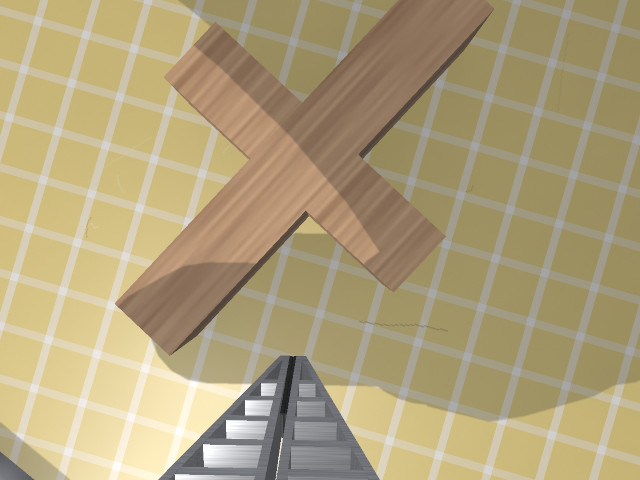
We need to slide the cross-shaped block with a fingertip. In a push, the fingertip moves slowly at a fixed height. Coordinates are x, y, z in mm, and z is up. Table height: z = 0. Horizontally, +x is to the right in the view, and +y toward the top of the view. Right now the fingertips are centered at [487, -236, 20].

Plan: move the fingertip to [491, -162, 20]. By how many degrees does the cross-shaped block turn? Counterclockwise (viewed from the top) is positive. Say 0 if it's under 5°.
0

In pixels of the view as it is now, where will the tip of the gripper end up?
[307, 152]

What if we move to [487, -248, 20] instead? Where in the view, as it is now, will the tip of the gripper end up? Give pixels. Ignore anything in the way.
[293, 400]

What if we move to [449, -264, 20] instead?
[185, 446]

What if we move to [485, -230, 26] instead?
[287, 354]

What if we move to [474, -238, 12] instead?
[260, 366]

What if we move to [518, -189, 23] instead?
[386, 230]

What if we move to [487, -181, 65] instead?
[279, 190]
